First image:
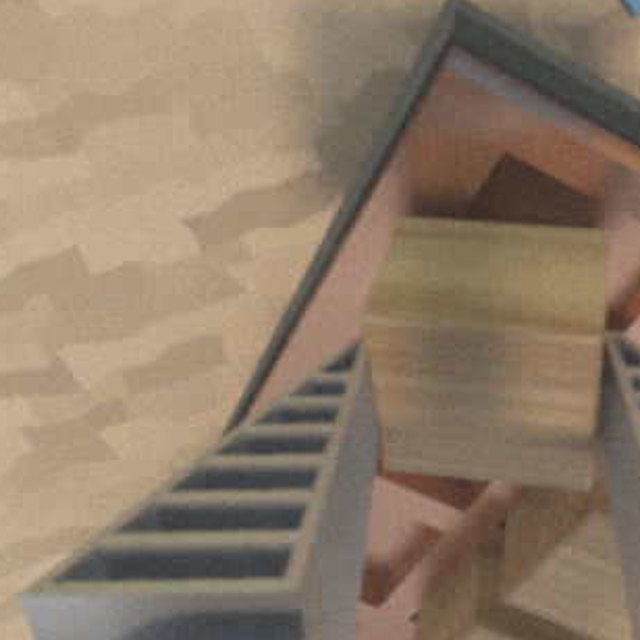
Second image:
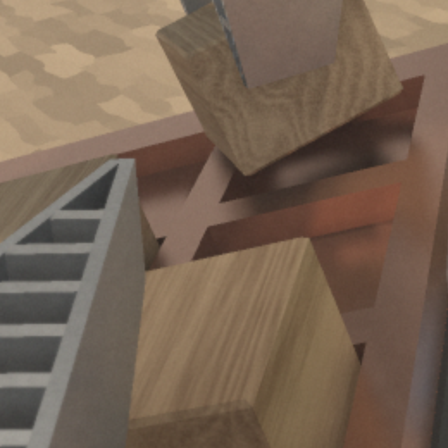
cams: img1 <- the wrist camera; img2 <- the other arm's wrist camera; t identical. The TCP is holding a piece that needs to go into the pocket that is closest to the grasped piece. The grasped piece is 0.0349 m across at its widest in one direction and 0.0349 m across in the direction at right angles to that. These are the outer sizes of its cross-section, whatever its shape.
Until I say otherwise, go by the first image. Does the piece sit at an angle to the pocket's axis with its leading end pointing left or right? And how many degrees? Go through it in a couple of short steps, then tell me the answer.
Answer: Leading end at (505, 300)
20 mm back along its center line: (488, 382)
If it were straight, that would be at (497, 378)
The difference has a component of 8.8 px left
At about 6.31 px/mm, that's 8.8 / 6.31 = 1.4 mm
Its rear end leans asin(1.4 / 20) = 4° that way, so its leading end points right
Answer: right, 4 degrees

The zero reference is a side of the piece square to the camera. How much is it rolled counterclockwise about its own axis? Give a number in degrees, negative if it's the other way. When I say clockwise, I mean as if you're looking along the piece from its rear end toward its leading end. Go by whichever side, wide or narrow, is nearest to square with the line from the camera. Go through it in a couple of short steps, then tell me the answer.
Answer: Across its leading end, its midline runs from (412, 293) to (600, 308)
Square to the camera, that would run from (412, 282) to (598, 319)
So it's rolled about 9° counterclockwise
Answer: 9

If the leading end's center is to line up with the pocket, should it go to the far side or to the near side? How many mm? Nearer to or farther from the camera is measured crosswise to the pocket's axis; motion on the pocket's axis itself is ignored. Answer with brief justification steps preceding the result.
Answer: The first image: leading end at (505, 300), pocket at (543, 280)
The second image: leading end at (301, 117), pocket at (326, 136)
Let g be the gap along the axis, d the offset away from the first image's camera, and s the offset to the right in the first image
s ≈ -6.6 mm
In the first image it looks 3.8 mm out along the axis: 0.6 g + 0.8 d + 0.03 s = 3.8
In the second image it looks 5.5 mm out along the axis: 0.92 g - 0.06 d - 0.38 s = 5.5
Solving: g = 3.4 mm, d = 2.4 mm
Answer: near side, 2.4 mm

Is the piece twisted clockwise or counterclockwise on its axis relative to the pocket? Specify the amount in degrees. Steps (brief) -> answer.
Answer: Across its leading end, its midline runs from (412, 293) to (600, 308)
Matched to the pocket, that would run from (421, 257) to (584, 342)
So it's rolled about 30° counterclockwise
Answer: counterclockwise, 30 degrees

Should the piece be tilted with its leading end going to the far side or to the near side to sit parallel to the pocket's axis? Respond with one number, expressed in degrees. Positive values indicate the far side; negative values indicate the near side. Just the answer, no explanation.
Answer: 3

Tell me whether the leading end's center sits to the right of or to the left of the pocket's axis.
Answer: left

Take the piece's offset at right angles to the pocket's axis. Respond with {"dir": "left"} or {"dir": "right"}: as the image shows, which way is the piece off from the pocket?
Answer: {"dir": "left"}
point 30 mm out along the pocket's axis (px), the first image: (538, 399)
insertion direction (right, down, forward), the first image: [0.08, -0.60, 0.80]
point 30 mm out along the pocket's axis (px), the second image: (274, 1)
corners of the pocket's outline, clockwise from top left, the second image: (260, 117), (425, 74), (406, 159), (218, 203)
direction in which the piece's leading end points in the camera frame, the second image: [0.41, 0.87, 0.28]
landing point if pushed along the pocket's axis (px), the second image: (306, 131)
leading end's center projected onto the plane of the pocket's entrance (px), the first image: (506, 289)

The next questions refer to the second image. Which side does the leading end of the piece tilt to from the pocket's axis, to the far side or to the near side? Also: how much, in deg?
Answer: near side, 3 degrees

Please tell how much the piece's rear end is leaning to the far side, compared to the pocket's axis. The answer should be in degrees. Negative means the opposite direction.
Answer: 3
